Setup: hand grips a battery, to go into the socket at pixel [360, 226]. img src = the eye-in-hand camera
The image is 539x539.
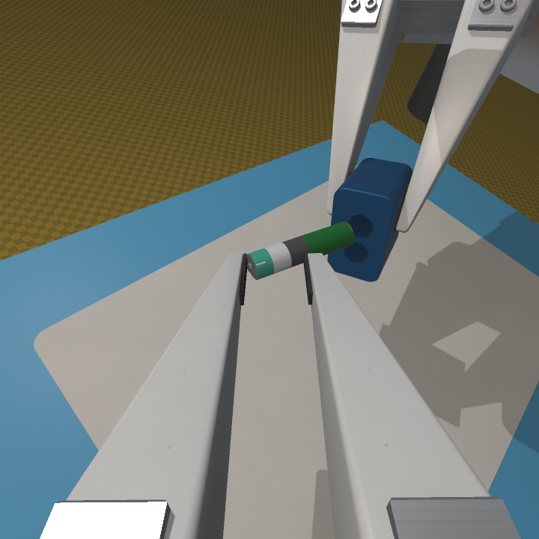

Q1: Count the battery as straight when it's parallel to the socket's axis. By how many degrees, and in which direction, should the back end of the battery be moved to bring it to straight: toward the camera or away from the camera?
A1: 15.1°, toward the camera
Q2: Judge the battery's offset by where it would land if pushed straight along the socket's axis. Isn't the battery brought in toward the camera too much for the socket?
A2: Yes
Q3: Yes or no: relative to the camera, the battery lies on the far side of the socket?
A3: No
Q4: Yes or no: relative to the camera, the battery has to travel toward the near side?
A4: No
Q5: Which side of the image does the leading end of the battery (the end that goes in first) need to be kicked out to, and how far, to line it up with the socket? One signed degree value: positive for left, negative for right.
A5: 31.0°
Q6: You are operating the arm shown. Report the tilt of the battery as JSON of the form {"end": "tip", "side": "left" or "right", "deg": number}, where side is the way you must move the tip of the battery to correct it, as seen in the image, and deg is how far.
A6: {"end": "tip", "side": "left", "deg": 31.0}
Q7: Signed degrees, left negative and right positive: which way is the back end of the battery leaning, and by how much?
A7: -31.0°
